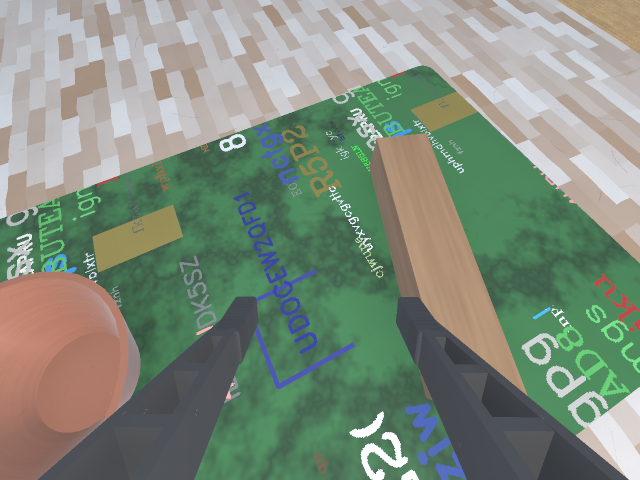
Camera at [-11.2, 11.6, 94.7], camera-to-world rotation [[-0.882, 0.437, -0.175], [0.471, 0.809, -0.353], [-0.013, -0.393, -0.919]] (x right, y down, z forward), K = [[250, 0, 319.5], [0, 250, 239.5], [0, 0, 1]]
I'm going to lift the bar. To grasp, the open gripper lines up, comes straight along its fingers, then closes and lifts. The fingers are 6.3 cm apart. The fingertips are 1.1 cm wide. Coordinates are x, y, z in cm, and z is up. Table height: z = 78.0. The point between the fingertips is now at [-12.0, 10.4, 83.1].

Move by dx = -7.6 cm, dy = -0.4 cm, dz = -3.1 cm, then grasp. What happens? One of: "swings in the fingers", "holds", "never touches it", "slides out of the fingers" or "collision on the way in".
holds
